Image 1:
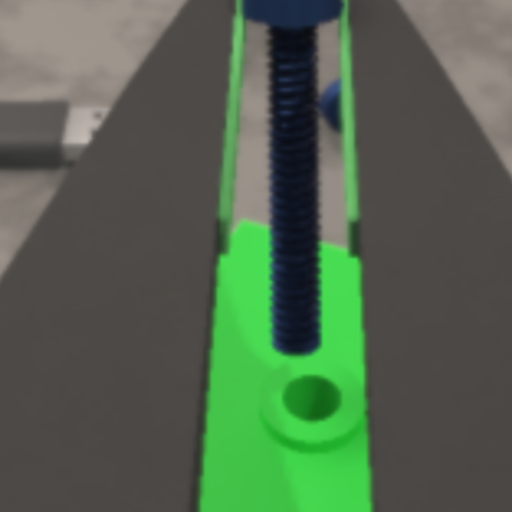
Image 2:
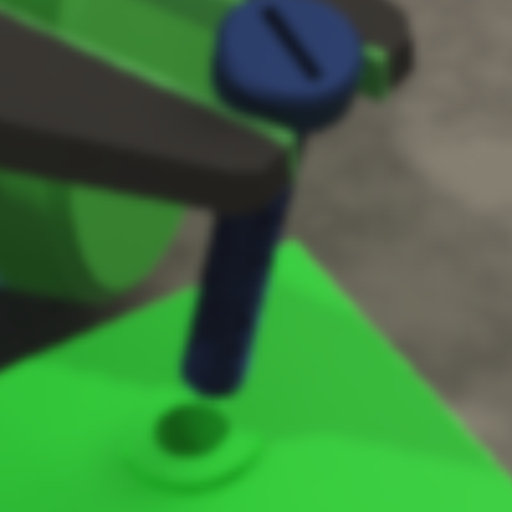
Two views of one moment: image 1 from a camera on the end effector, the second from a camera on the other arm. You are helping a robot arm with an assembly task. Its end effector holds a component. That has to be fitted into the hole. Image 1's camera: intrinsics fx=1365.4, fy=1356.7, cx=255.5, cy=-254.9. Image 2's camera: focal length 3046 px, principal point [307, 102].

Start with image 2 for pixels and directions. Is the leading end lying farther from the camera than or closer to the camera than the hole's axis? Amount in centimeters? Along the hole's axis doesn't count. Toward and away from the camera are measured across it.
farther, 0.02 cm
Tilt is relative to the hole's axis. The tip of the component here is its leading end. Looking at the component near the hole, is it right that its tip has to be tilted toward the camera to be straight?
Yes
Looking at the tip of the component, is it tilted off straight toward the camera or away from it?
Away
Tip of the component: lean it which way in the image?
Right
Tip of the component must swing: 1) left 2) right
2
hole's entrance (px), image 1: [312, 397]
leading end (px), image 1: [296, 344]
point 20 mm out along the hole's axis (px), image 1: [312, 257]
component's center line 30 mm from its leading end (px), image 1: [293, 88]
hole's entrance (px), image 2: [191, 430]
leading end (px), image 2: [212, 374]
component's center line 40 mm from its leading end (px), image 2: [285, 68]
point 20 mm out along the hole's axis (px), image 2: [171, 262]
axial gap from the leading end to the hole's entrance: 0.62 cm
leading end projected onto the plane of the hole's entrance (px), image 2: [217, 425]
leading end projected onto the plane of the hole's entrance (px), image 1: [296, 386]
